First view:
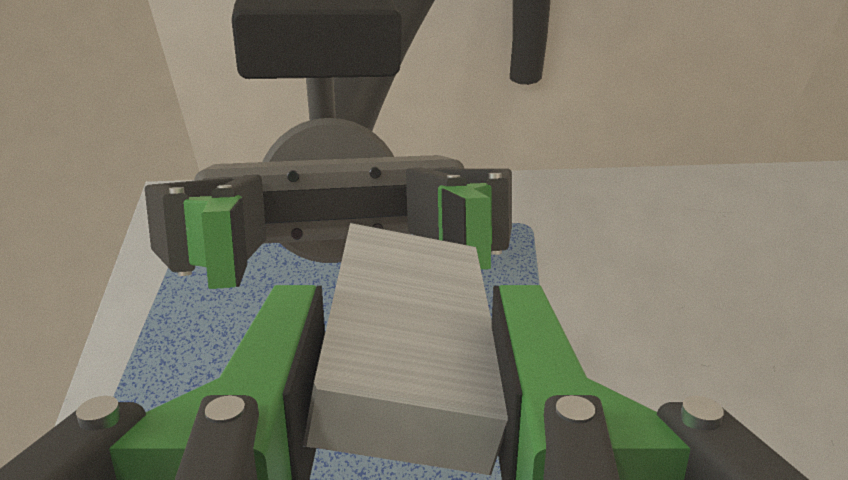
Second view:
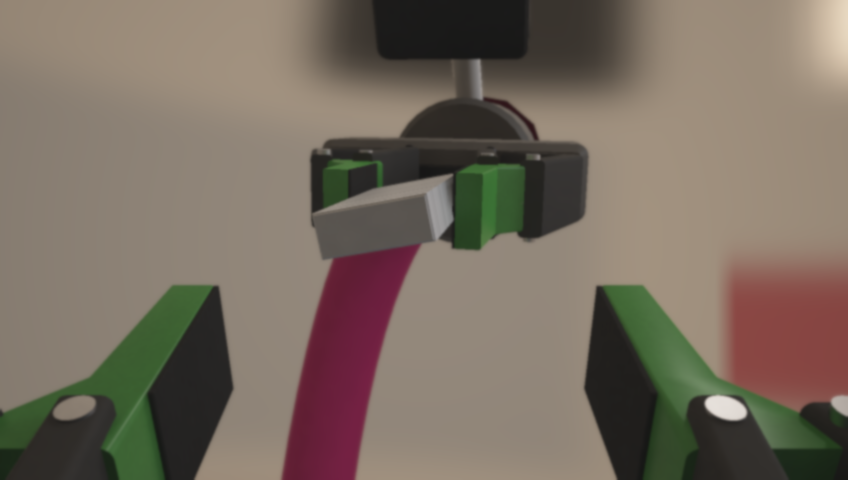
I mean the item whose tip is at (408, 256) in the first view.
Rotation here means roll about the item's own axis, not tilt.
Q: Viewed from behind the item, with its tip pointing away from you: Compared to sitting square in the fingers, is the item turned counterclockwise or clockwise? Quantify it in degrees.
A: clockwise, 12°

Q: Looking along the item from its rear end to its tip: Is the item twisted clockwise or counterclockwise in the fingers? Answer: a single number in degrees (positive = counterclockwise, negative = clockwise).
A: -12

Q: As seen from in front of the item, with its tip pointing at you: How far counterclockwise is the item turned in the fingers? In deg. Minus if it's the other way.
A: 12

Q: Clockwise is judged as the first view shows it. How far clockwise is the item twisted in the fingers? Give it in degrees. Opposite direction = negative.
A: 12
